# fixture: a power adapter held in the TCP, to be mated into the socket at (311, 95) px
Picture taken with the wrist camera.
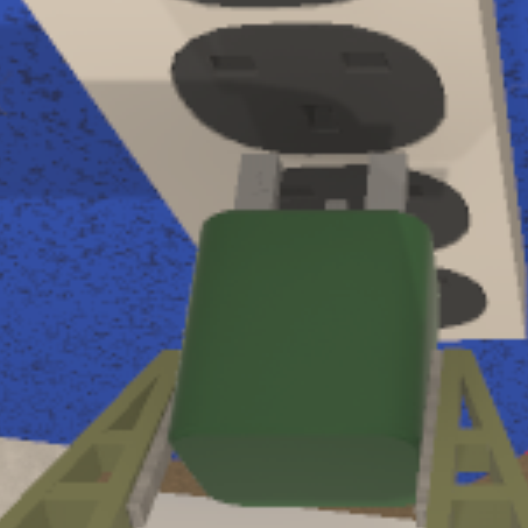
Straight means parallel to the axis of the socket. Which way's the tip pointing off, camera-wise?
Away from the camera.

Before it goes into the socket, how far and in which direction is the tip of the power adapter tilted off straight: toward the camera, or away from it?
5° away from the camera

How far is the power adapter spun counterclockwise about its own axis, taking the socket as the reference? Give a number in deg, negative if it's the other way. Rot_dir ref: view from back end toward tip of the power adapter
-3

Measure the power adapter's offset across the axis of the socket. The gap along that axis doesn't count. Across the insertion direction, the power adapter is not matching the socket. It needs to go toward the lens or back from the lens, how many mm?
Toward the lens, 15 mm.

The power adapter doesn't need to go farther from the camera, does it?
No, it doesn't.

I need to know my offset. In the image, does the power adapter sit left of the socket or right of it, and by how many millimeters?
Right of it, 5 mm

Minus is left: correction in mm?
-5 mm

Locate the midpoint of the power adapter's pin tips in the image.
[333, 188]

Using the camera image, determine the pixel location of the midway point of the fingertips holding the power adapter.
[318, 359]

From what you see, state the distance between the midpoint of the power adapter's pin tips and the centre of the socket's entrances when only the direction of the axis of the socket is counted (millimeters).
10

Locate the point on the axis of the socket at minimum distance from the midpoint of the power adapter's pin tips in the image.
[306, 143]

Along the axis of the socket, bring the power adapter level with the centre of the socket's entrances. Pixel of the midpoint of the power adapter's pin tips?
[337, 142]
